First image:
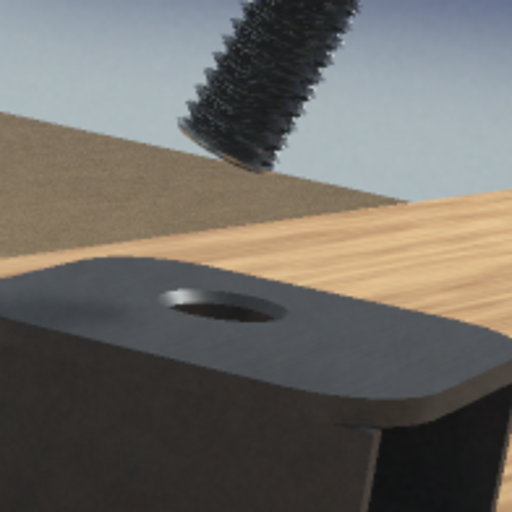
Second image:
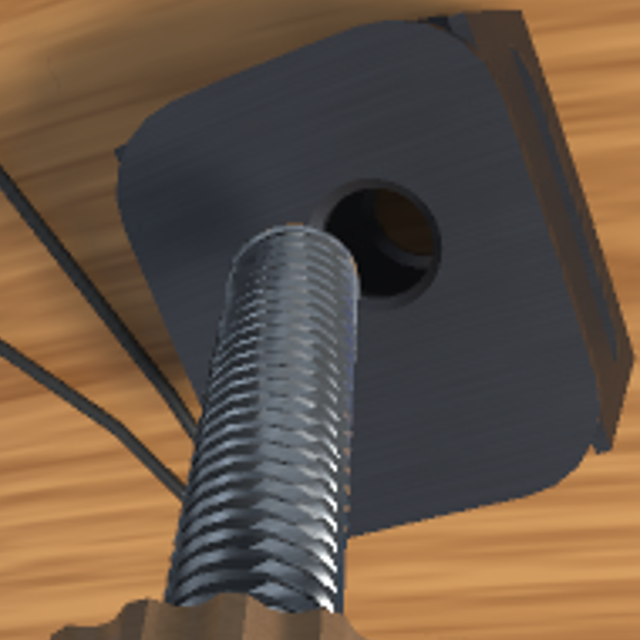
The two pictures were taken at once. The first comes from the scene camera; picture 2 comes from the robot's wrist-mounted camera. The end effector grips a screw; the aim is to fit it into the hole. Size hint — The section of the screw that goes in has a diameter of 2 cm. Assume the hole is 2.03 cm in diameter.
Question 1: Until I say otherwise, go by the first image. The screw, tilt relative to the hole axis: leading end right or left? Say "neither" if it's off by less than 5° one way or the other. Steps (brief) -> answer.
Leading end at (223, 149)
20 mm back along its center line: (279, 46)
If it were straight, that would be at (239, 34)
The difference has a component of 41.7 px right
At about 5.78 px/mm, that's 41.7 / 5.78 = 7.2 mm
Its tail end leans asin(7.2 / 20) = 21° that way, so its leading end points left
So: Left

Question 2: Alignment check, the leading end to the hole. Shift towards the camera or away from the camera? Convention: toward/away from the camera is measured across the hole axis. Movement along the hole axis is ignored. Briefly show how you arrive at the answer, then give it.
The first image: leading end at (223, 149), hole at (223, 305)
The second image: leading end at (295, 277), hole at (373, 245)
Let g be the gap along the axis, d the offset away from the first image's camera, and s the offset to the right in the first image
s ≈ -3.9 mm
In the first image it looks 27.3 mm out along the axis: 0.98 g + 0.21 d = 27.3
In the second image it looks 12.3 mm out along the axis: 0.33 g - 0.94 d - 0.12 s = 12.3
Solving: g = 28.4 mm, d = -2.6 mm
So: Away
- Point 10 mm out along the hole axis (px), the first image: (231, 251)
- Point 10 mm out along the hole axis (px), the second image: (357, 258)
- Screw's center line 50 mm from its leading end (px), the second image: (268, 481)
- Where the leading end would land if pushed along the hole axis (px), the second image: (348, 240)
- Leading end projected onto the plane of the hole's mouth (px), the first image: (201, 305)

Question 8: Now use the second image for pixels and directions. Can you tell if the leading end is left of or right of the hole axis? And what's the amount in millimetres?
Left, 4.5 mm

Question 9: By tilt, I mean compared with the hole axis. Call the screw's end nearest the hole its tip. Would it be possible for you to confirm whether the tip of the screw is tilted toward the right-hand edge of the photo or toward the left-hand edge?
It is tilted toward the left-hand edge.

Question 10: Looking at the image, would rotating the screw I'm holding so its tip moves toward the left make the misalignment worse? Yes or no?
Yes
